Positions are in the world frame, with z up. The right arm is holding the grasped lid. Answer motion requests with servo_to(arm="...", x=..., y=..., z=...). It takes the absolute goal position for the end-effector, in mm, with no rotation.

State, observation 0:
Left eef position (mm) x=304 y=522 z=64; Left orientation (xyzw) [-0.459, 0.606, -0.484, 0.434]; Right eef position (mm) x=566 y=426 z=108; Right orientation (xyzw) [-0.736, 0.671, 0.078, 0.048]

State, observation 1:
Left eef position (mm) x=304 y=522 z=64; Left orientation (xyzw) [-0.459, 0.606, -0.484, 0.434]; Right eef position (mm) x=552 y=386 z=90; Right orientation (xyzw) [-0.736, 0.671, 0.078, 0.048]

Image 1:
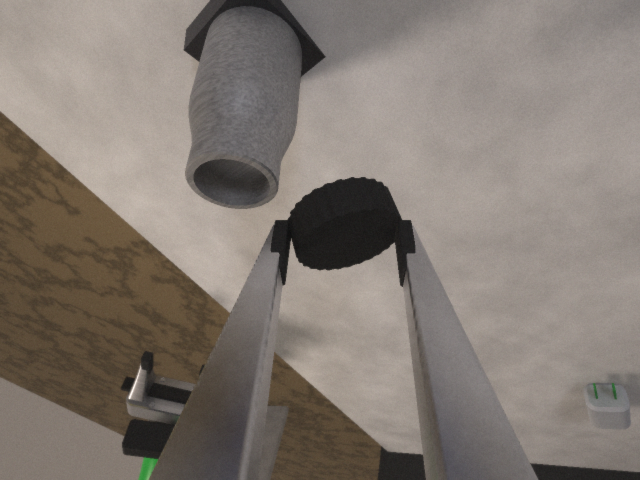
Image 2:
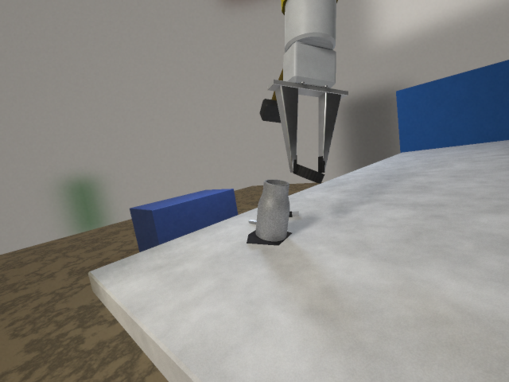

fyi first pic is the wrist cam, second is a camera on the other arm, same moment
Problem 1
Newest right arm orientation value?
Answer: [-0.736, 0.671, 0.078, 0.048]
